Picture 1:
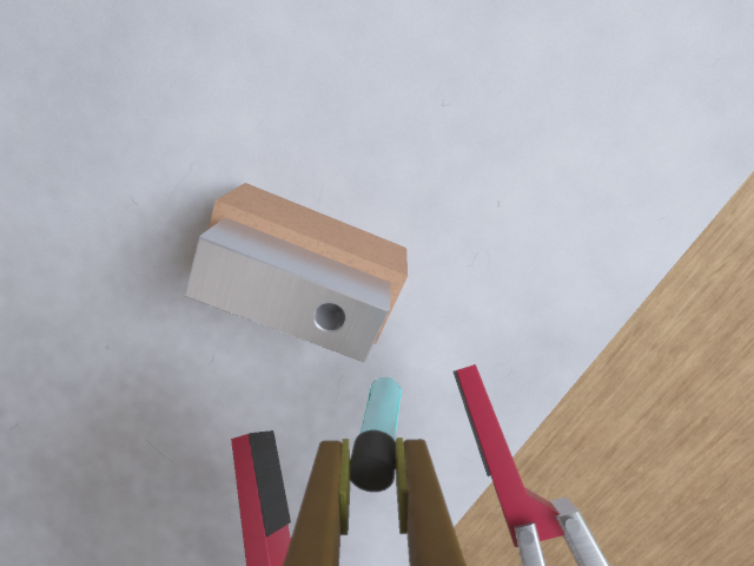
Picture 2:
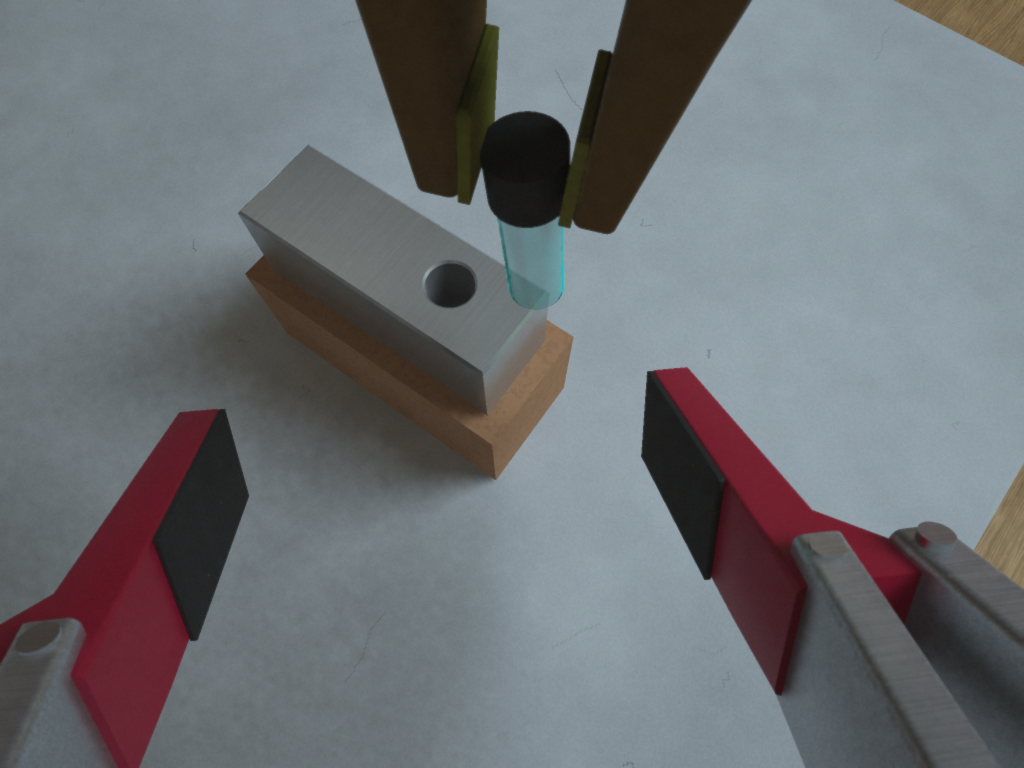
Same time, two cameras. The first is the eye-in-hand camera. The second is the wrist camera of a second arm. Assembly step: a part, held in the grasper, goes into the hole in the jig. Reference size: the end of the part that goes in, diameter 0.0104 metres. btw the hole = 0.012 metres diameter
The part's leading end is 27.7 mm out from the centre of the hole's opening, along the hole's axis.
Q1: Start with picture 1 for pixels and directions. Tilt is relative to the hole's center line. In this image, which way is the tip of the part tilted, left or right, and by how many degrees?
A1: Right, 4.4 degrees
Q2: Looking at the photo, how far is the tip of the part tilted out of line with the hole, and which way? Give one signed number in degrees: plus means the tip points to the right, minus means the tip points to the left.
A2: 4.4°
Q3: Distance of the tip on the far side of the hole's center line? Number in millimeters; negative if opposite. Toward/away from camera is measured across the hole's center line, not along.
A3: 8.2
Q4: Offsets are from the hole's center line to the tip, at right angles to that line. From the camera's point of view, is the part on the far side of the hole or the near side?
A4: The far side
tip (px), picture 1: (385, 388)
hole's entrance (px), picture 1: (329, 317)
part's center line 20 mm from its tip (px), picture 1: (378, 429)
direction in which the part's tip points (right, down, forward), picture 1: [0.12, -0.39, 0.91]
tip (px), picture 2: (536, 287)
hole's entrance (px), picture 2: (449, 283)
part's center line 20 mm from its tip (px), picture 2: (531, 222)
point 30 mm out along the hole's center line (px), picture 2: (435, 205)
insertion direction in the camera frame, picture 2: [0.00, 0.37, 0.93]
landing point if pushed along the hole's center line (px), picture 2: (532, 349)
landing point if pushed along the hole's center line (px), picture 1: (387, 345)
